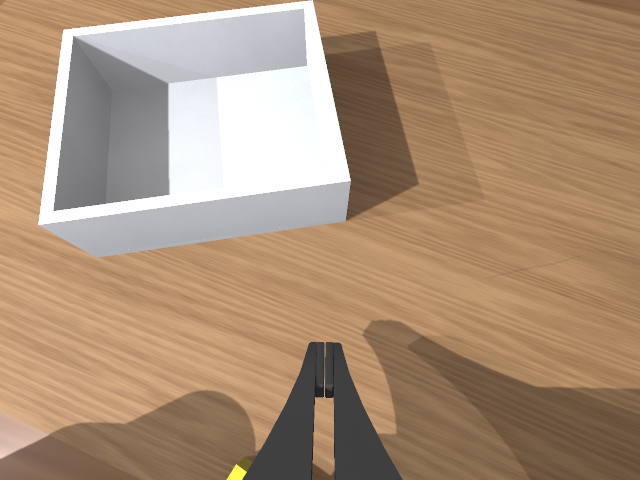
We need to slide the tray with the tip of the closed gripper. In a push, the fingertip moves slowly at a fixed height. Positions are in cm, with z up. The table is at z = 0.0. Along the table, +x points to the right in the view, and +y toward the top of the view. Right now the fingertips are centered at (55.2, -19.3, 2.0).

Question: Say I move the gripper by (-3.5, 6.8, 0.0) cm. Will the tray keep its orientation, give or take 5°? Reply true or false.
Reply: true
